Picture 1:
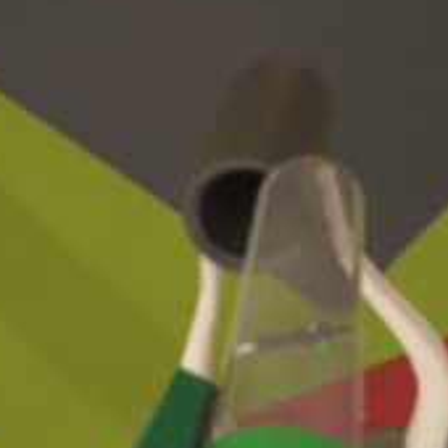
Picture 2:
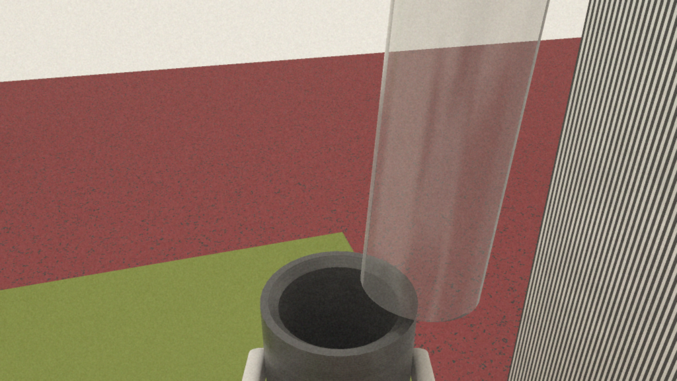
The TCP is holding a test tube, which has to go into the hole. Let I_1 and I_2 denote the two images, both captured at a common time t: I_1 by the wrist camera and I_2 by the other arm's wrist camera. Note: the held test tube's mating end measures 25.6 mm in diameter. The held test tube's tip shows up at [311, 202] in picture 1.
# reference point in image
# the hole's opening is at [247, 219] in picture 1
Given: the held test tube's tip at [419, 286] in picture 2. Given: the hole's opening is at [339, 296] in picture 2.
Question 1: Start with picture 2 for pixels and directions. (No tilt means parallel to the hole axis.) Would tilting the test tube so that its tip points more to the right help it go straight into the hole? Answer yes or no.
yes
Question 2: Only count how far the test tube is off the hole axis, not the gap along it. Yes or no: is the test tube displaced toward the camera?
No
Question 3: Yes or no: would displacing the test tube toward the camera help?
Yes
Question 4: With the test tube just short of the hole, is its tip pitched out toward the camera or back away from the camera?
Out toward the camera
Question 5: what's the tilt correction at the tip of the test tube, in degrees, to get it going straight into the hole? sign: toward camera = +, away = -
-3°
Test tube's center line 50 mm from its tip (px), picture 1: [299, 307]
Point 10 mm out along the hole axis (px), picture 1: [241, 240]
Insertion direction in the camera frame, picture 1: [0.15, -0.60, 0.79]
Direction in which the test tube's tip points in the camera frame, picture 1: [0.11, -0.55, 0.83]
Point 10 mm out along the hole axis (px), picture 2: [339, 258]
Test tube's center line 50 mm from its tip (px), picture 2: [459, 50]
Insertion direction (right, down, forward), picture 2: [-0.01, 0.88, 0.47]
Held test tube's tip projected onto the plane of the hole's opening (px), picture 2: [418, 290]
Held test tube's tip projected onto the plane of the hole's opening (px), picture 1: [311, 200]
